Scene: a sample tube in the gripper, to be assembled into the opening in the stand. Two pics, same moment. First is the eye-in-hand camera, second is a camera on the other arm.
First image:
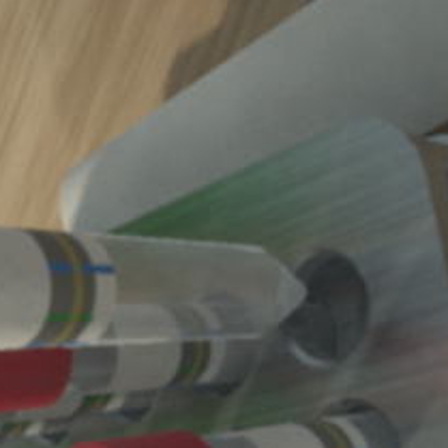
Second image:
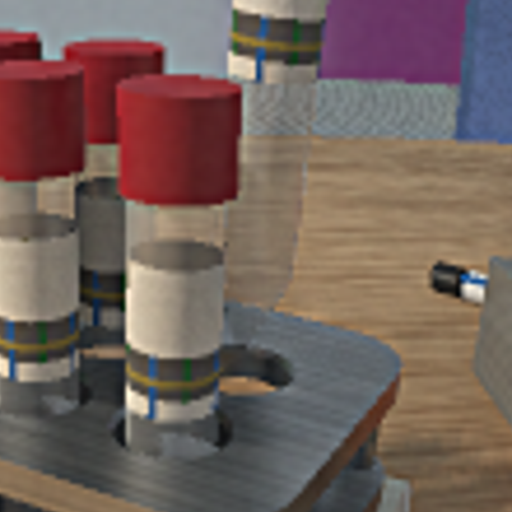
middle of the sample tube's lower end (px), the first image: (297, 293)
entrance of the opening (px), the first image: (321, 307)
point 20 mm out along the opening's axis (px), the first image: (214, 309)
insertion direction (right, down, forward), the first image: [0.61, -0.07, 0.79]
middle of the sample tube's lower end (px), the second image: (242, 339)
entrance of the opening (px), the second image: (239, 368)
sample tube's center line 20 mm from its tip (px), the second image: (259, 204)
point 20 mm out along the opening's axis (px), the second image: (248, 230)
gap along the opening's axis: 3.3 mm
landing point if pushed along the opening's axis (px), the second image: (241, 361)
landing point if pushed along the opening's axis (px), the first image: (313, 293)
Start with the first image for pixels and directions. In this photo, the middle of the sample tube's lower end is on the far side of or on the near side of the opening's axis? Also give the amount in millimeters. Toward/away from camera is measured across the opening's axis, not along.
1.3 mm to the far side
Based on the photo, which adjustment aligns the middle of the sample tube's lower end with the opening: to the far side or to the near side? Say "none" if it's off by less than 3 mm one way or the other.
none
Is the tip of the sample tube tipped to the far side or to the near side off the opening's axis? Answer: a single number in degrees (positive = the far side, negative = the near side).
4
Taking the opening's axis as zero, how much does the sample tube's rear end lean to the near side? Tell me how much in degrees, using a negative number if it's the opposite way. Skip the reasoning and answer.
4
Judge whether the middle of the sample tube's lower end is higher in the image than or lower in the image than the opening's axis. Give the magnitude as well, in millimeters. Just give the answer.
1.9 mm higher
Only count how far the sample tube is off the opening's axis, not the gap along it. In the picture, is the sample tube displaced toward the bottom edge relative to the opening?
No
